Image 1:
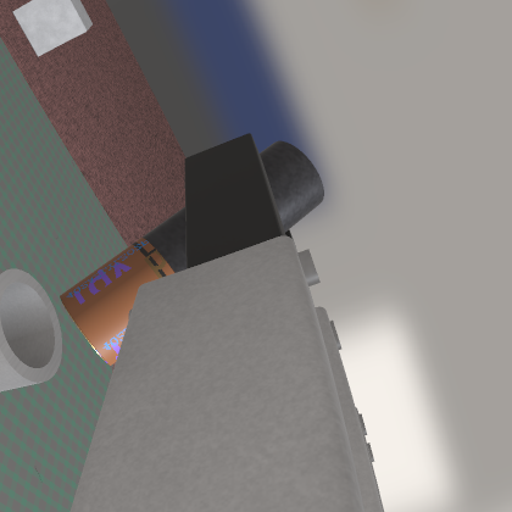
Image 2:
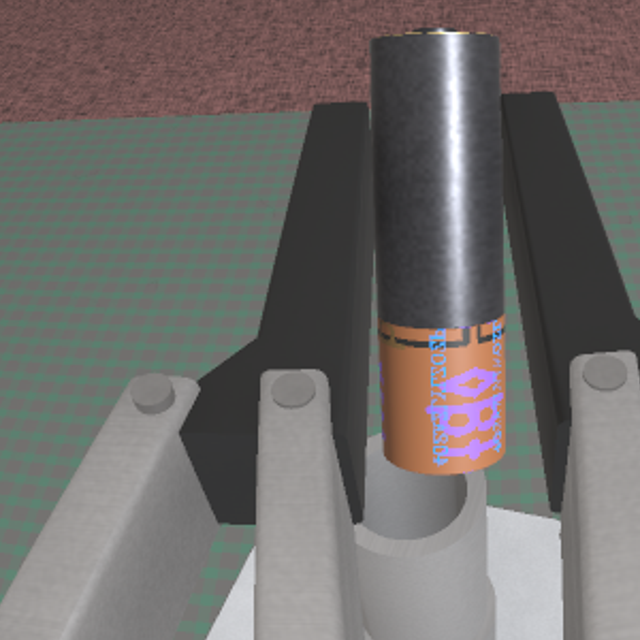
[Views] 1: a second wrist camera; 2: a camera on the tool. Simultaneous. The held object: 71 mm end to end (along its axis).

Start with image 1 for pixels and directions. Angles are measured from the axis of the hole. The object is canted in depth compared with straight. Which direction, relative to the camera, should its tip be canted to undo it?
Away from the camera
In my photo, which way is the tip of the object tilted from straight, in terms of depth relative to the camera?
Toward the camera
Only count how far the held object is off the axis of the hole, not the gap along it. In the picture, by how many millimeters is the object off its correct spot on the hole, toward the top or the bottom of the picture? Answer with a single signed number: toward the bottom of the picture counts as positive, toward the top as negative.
+5.4 mm
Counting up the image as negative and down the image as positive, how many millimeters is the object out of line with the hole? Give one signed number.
+5.4 mm
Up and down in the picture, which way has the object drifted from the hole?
Down
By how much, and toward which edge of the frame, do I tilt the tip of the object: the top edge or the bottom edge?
18° toward the top edge
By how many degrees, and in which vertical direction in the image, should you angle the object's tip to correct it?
18° up
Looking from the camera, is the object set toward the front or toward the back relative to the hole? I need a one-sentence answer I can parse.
It is set toward the back.
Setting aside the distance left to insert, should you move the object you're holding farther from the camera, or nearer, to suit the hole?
Nearer
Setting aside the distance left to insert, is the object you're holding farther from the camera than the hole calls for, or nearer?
Farther
